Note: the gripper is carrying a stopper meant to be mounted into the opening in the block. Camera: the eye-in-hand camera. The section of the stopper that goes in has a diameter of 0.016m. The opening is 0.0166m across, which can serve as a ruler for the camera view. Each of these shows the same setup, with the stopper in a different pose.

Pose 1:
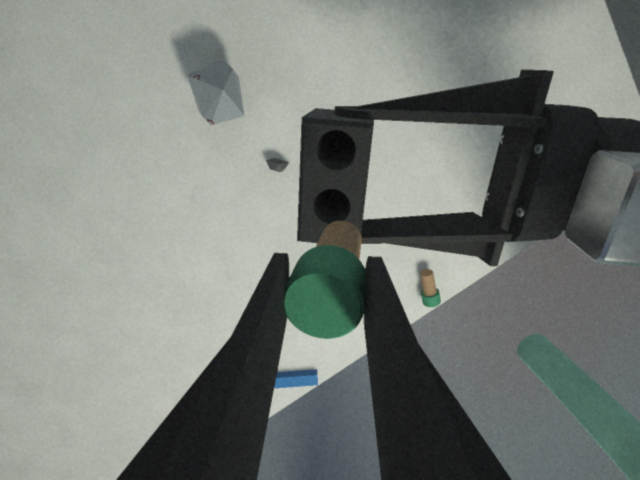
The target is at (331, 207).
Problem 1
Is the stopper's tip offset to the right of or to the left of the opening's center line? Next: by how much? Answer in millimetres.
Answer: 6.8 mm right
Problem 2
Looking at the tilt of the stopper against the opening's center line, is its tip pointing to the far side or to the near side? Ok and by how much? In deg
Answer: 1 degree to the near side
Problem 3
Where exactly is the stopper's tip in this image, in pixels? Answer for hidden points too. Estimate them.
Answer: (341, 239)
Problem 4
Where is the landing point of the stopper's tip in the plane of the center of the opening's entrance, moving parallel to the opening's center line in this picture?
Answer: (346, 212)
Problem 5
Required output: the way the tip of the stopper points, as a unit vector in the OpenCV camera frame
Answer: [0.15, -0.41, 0.90]
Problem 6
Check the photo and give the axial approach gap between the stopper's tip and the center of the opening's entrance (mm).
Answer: 29.6

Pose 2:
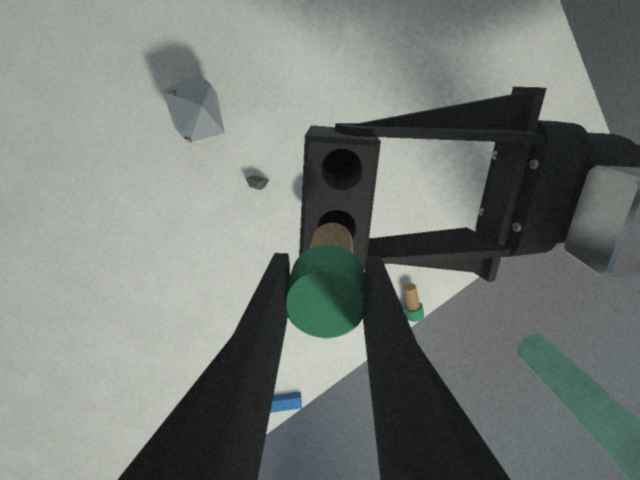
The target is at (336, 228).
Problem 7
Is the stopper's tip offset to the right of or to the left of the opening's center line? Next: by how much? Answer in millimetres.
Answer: 1.8 mm left
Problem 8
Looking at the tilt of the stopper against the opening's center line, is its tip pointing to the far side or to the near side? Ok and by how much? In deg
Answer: 0 degrees
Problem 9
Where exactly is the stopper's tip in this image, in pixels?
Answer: (332, 241)
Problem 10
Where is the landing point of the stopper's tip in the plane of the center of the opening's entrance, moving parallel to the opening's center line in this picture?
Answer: (332, 225)
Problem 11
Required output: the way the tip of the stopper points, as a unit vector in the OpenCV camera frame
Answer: [0.06, -0.38, 0.92]
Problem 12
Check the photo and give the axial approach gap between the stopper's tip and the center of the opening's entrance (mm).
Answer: 17.8

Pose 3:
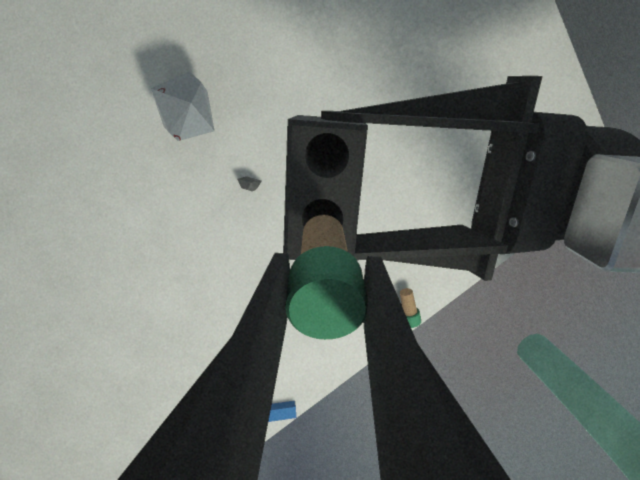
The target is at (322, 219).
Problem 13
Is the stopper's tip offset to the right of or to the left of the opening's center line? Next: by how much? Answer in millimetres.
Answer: 0.8 mm right
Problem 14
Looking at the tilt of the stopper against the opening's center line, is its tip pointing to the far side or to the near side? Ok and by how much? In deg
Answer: 8 degrees to the near side
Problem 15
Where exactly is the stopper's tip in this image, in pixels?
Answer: (323, 233)
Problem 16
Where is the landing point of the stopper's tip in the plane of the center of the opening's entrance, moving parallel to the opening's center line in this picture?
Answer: (324, 224)
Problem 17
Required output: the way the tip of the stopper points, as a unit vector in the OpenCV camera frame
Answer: [-0.03, -0.48, 0.88]
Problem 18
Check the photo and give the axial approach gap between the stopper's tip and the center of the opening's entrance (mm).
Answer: 11.0

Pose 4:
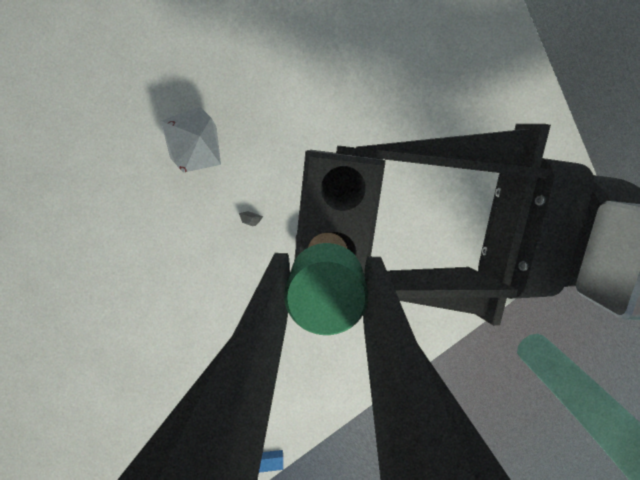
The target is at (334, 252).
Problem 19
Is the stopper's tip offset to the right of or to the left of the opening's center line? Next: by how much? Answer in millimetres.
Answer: 2.9 mm left
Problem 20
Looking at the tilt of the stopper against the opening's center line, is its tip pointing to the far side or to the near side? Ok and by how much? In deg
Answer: 0 degrees
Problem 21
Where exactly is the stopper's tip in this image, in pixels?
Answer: (327, 252)
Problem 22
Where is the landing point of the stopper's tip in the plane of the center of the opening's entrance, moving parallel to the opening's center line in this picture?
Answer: (327, 250)
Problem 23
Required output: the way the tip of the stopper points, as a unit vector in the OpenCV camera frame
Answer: [0.01, -0.25, 0.97]
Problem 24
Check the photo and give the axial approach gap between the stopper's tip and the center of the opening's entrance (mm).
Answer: 2.4

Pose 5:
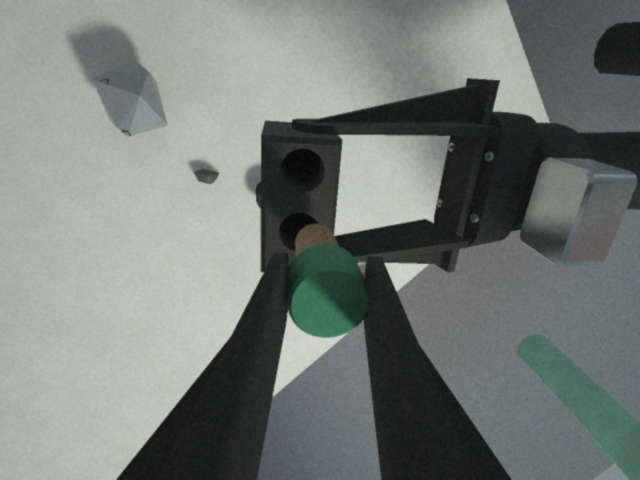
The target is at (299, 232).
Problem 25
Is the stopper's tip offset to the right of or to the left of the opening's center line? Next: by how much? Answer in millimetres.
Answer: 5.3 mm right
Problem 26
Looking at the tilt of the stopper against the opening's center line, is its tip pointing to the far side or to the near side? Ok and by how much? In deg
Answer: 3 degrees to the far side
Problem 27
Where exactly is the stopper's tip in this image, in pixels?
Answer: (315, 242)
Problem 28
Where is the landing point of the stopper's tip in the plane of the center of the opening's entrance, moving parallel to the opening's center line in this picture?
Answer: (313, 232)
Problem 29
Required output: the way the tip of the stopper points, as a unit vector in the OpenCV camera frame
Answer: [-0.12, -0.36, 0.92]
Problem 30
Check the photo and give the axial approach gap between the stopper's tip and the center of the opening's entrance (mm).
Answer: 10.5

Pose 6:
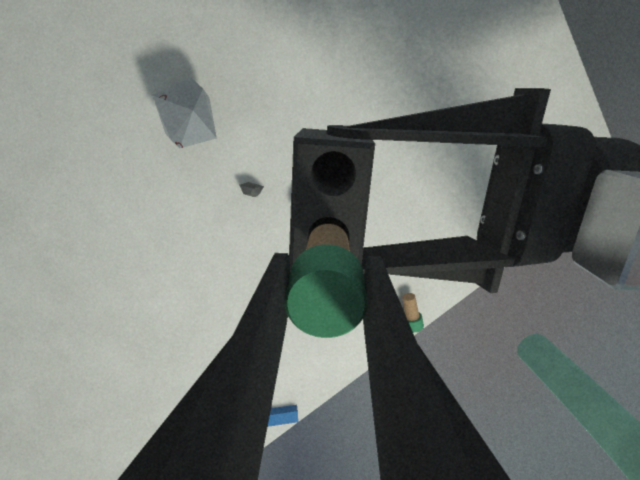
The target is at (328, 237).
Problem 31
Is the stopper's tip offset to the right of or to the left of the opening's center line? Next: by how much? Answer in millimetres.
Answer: 0.0 mm
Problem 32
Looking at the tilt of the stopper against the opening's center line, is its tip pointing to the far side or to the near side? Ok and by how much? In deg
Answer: 0 degrees
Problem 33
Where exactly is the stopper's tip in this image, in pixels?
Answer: (328, 242)
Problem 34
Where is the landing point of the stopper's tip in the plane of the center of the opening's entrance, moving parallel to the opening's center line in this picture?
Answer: (328, 237)
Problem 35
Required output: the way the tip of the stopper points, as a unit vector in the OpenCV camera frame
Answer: [0.02, -0.37, 0.93]
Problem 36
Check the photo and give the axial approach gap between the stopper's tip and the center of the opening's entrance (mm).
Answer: 6.2

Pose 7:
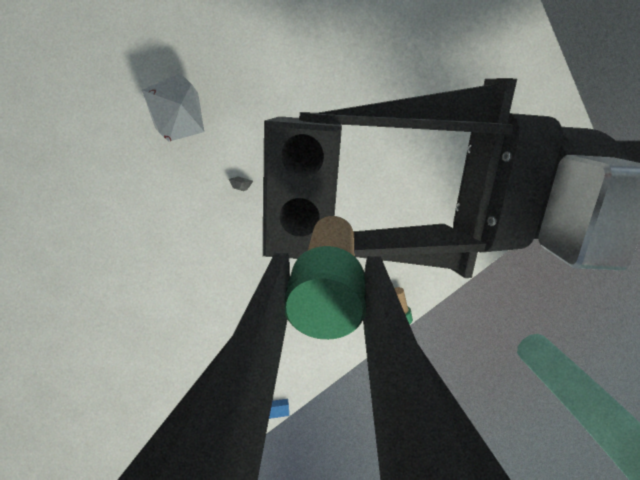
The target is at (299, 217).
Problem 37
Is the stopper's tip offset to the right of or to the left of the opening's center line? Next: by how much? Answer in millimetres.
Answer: 13.9 mm right
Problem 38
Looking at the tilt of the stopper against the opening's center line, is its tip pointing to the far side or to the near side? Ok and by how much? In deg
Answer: 8 degrees to the near side
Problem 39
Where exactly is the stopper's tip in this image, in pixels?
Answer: (333, 234)
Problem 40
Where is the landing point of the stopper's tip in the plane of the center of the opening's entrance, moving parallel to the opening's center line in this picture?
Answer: (333, 221)
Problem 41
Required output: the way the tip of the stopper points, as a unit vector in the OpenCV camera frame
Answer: [0.07, -0.47, 0.88]
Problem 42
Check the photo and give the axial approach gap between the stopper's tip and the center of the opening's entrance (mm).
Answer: 15.6

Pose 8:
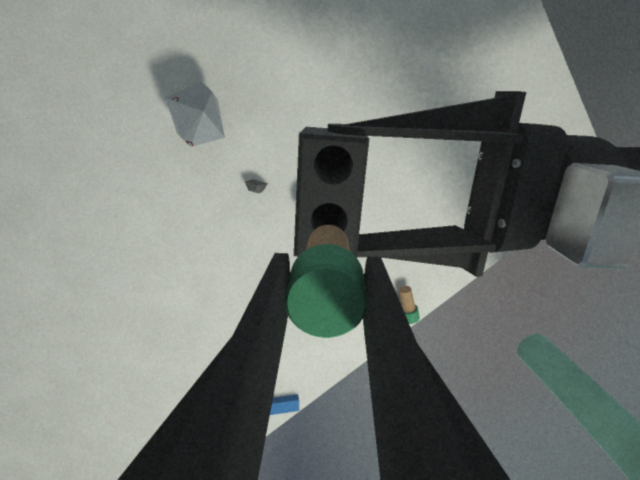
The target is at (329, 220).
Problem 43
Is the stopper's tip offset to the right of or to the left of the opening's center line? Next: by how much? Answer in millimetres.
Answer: 0.0 mm
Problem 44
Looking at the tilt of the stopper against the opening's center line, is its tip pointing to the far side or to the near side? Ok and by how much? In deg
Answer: 0 degrees
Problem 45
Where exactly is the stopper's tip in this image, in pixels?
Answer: (328, 243)
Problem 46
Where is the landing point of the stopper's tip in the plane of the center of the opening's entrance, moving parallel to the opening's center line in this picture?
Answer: (329, 220)
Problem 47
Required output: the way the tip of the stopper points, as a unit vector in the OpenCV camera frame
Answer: [0.02, -0.35, 0.94]
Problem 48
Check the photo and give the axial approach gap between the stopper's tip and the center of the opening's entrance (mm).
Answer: 29.1
